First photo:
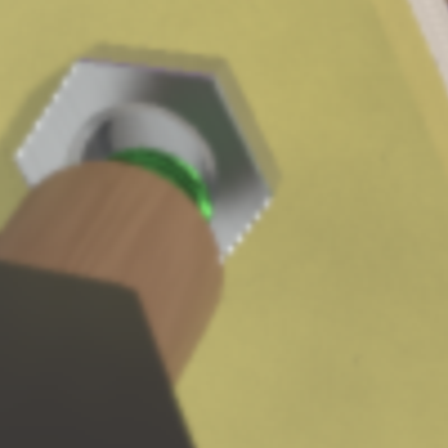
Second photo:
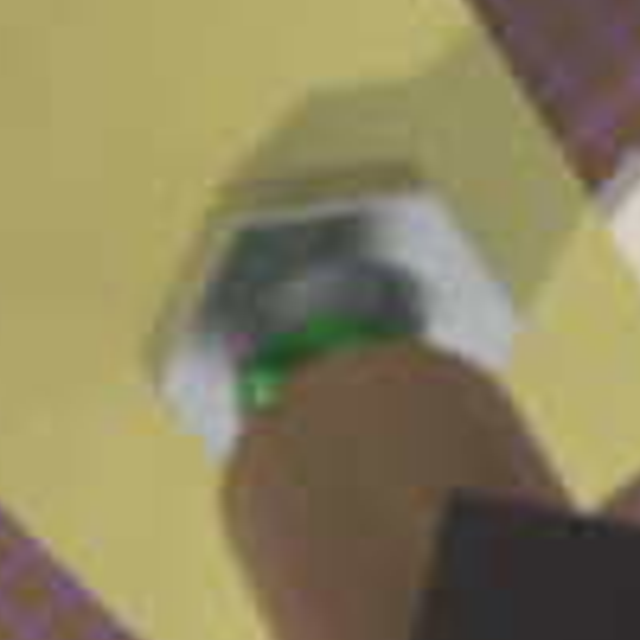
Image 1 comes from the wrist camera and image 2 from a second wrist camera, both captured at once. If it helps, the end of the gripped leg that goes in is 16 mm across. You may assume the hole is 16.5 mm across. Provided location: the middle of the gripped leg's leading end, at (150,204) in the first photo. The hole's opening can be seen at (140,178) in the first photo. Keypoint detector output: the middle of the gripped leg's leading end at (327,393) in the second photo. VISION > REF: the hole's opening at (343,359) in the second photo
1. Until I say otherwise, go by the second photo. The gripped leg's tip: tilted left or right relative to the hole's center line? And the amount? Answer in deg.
2° left
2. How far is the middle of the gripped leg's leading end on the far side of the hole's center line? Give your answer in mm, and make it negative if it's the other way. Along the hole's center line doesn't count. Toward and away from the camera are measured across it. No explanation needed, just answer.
-1.5
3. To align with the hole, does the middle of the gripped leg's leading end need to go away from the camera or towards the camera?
away
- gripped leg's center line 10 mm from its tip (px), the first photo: (126,242)
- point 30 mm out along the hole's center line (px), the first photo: (65,285)
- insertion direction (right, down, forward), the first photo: [0.34, -0.37, 0.86]
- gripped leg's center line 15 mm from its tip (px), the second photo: (376,484)
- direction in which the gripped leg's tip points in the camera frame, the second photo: [-0.34, -0.46, 0.82]
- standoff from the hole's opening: 5.9 mm
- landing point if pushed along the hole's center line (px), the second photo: (311,358)
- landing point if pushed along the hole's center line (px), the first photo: (161,186)
